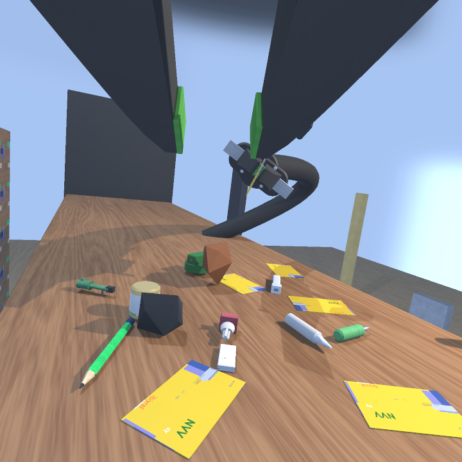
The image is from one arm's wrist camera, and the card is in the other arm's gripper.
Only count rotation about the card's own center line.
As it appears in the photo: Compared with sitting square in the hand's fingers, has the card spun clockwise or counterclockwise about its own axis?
Counterclockwise

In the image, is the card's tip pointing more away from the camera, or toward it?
Toward

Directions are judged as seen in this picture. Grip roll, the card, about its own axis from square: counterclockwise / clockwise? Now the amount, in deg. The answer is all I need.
9.2 deg counterclockwise

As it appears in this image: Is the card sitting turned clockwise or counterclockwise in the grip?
Counterclockwise

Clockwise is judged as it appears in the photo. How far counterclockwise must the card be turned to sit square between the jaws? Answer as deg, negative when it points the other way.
-9.2
